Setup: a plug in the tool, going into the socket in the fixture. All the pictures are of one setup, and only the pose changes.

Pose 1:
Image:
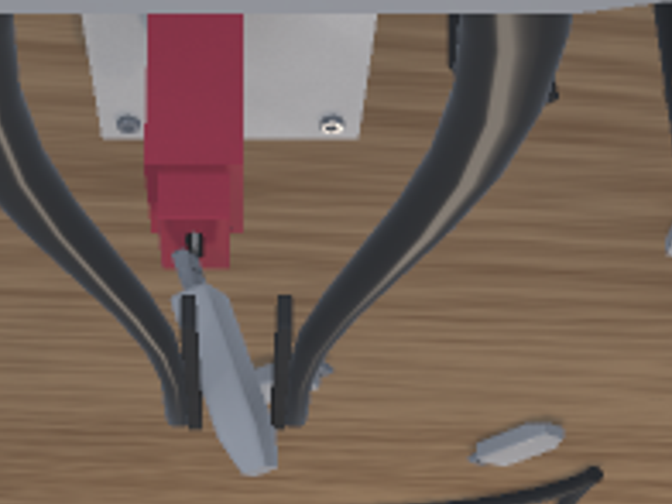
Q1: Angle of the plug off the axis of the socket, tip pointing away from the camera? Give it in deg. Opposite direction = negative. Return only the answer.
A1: -11
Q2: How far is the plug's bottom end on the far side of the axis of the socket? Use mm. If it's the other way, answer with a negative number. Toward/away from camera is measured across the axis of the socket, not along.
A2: 0.6
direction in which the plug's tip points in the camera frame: [-0.33, -0.93, 0.17]

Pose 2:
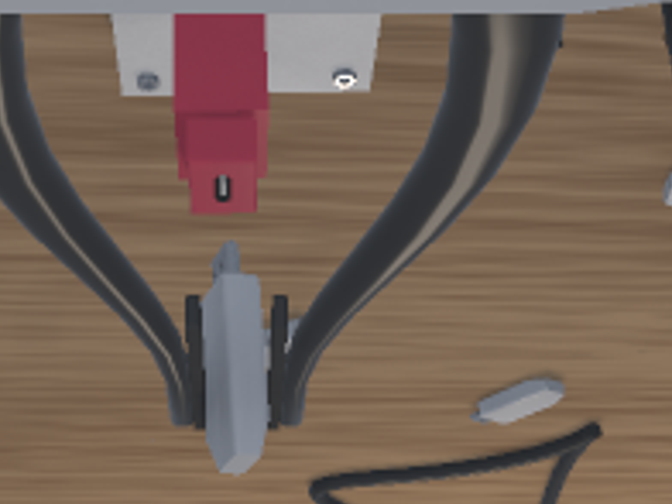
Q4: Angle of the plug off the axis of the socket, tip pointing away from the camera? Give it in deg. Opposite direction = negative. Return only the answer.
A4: 0
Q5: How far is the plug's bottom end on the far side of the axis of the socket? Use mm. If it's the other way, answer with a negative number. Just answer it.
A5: 0.0
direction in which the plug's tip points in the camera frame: [-0.07, -0.93, 0.37]

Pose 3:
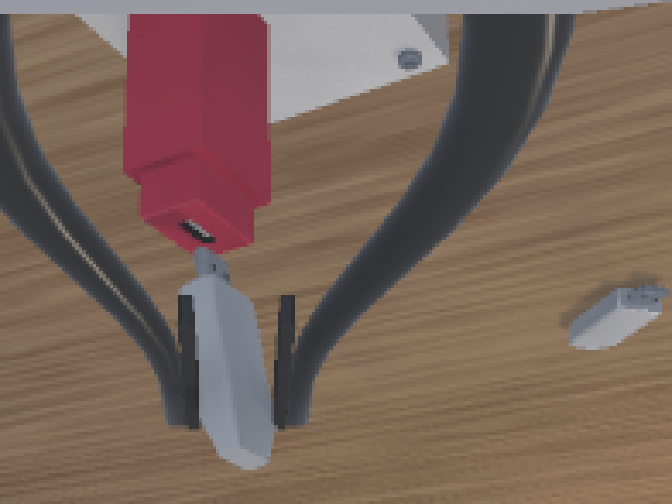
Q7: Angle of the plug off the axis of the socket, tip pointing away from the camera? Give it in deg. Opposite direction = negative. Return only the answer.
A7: 5
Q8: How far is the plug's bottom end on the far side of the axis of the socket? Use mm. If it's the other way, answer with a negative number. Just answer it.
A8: 2.9
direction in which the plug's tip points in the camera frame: [-0.15, -0.89, 0.43]

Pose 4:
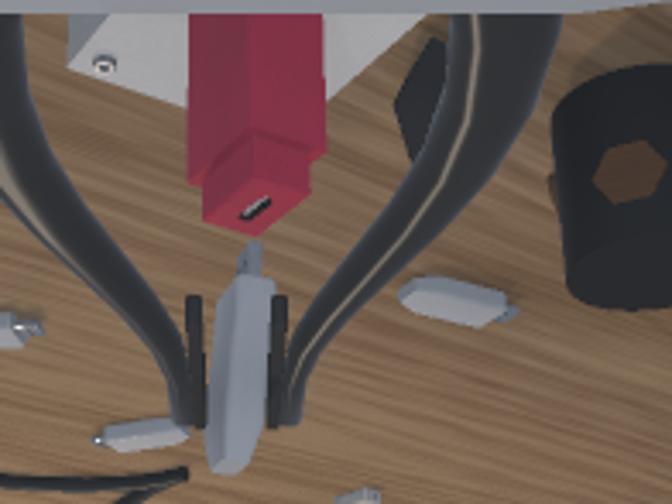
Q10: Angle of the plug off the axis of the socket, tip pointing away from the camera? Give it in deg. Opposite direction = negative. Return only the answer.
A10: -3
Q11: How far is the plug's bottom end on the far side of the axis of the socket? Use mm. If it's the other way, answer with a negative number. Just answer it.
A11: -7.0
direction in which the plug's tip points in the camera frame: [0.09, -0.94, 0.32]

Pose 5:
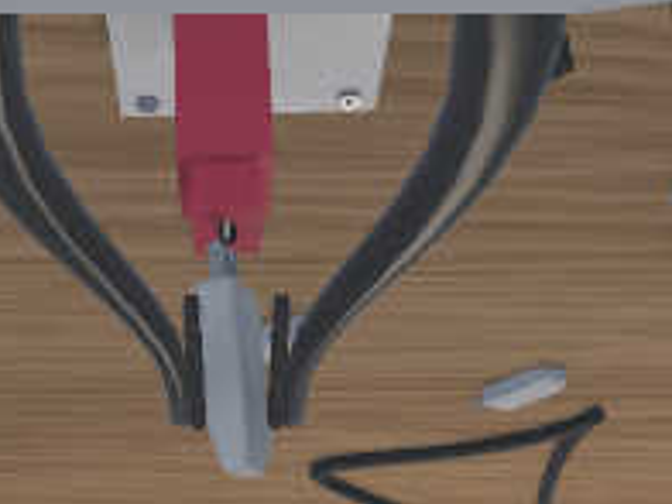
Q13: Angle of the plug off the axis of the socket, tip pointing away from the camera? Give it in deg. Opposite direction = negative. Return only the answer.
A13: -6
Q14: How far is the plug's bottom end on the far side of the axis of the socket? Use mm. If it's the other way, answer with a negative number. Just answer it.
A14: -1.8
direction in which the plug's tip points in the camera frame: [-0.10, -0.97, 0.23]

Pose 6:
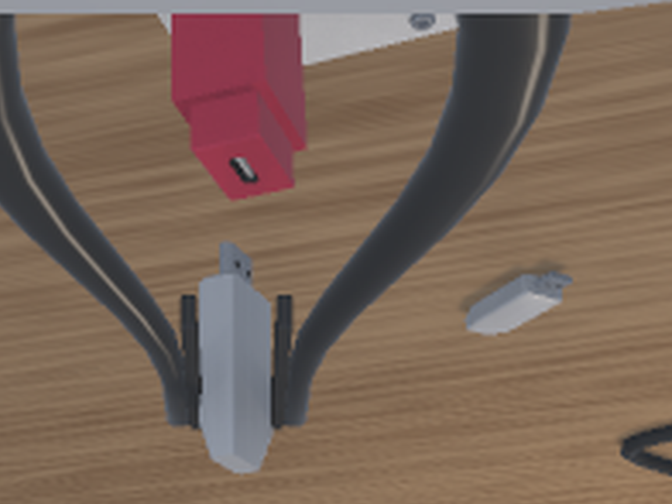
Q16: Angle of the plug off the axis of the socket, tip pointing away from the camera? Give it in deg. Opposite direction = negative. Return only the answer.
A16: 0
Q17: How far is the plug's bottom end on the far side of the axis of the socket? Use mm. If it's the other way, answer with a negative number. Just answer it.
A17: 10.2
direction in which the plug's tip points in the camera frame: [0.00, -0.93, 0.37]

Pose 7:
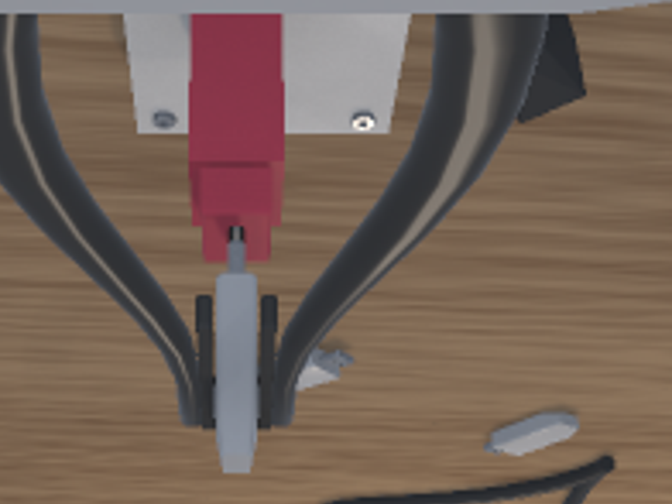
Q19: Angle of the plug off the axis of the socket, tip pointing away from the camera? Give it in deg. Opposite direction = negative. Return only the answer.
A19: 0
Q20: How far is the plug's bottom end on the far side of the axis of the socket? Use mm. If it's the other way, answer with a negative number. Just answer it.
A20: 0.0
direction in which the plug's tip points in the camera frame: [0.00, -0.93, 0.37]

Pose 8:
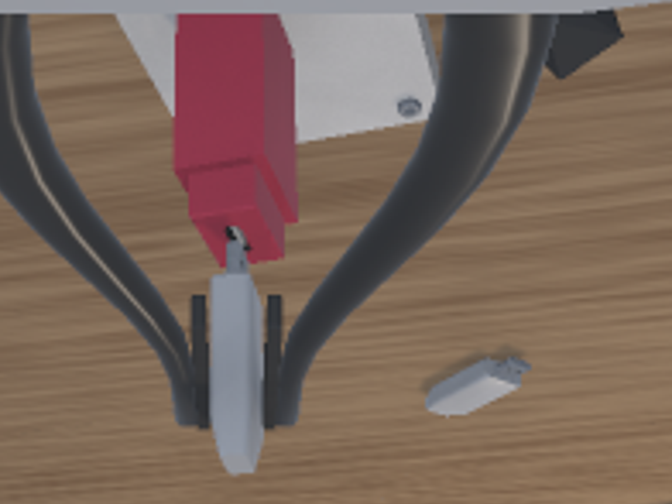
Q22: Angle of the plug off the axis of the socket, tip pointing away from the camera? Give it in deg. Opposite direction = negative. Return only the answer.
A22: -3
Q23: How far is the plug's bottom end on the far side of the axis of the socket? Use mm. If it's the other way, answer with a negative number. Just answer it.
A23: 0.0
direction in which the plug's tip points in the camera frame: [0.00, -0.93, 0.37]
